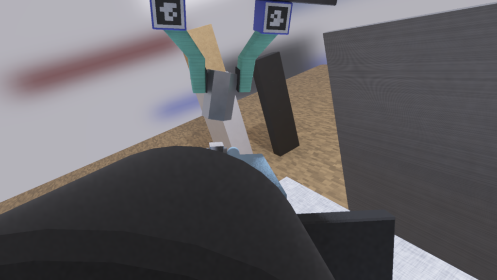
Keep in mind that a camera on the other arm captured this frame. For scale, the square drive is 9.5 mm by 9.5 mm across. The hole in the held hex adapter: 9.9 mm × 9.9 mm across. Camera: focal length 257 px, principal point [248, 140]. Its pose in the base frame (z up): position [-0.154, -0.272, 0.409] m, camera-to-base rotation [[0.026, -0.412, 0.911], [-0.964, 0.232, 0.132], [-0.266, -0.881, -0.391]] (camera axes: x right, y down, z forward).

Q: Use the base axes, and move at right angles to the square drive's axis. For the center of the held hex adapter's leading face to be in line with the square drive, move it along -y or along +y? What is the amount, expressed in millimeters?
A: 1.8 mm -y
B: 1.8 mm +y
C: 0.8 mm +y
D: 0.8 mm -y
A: B

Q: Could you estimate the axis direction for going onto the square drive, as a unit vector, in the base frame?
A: [-0.13, 0.27, -0.95]

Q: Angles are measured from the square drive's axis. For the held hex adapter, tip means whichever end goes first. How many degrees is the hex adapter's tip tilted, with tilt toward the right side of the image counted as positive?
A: -9.4°

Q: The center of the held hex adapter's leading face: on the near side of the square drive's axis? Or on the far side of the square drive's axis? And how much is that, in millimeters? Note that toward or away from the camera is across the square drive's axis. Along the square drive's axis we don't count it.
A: Unclear from this view: somewhere between 14.0 mm to the near side and 4.0 mm to the near side. I'd look again from closer, or from another side.

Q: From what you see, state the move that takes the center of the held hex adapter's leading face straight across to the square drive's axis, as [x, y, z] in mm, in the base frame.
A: [6.5, 1.8, -0.4]

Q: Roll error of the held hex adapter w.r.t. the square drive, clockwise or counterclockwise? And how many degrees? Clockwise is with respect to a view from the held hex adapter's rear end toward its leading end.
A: 22.1° counterclockwise

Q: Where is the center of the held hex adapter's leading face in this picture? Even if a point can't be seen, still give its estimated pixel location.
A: [216, 117]

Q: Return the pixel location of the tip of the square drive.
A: [216, 144]

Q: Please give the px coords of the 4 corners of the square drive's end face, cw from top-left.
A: [209, 142], [222, 141], [223, 145], [210, 146]

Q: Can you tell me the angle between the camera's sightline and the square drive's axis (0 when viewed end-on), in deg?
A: 72.2

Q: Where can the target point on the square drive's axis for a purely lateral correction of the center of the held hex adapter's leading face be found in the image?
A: [215, 115]

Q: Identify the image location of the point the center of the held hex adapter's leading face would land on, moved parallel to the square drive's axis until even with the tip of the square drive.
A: [217, 147]
